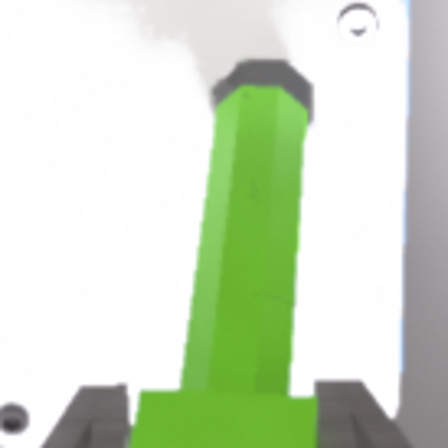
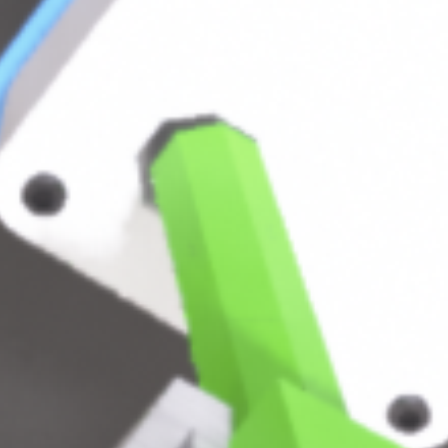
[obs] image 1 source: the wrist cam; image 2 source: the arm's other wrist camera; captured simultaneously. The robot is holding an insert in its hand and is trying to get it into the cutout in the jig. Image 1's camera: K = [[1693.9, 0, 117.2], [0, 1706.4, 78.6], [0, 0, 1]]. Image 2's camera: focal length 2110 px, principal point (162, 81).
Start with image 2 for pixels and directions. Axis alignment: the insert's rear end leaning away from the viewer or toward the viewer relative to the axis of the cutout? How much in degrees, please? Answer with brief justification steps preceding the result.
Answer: If it were straight, the insert would be seen about 31° from end-on
It's seen about 29° from end-on
Its rear end leans 31 - 29 = 2° toward the viewer, so its tip points away from the viewer
So: toward, 2°

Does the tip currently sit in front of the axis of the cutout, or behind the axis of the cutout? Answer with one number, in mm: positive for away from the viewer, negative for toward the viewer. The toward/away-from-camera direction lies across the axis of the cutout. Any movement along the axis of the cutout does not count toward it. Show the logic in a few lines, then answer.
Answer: Image 2: tip at (209, 176), cutout at (198, 171)
Image 1: tip at (261, 123), cutout at (264, 106)
Let g be the gap along the axis, d the offset away from image 2's camera, and s the offset to the right in image 2
s ≈ 1.0 mm
In image 2 it looks 0.4 mm out along the axis: 0.51 g + 0.86 d = 0.4
In image 1 it looks 1.9 mm out along the axis: 0.48 g - 0.76 d + 0.44 s = 1.9
Solving: g = 1.9 mm, d = -0.7 mm
So: -0.7
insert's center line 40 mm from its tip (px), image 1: (236, 379)
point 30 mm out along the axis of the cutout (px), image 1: (276, 255)
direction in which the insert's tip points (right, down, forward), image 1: [0.13, -0.57, 0.81]
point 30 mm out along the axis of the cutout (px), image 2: (191, 361)
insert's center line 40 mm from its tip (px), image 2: (280, 428)
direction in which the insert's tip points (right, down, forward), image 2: [-0.11, -0.43, 0.90]
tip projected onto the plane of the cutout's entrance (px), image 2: (209, 165)
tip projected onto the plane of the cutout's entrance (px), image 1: (260, 115)

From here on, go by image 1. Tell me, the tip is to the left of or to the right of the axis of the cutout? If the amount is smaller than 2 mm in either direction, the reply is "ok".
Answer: ok
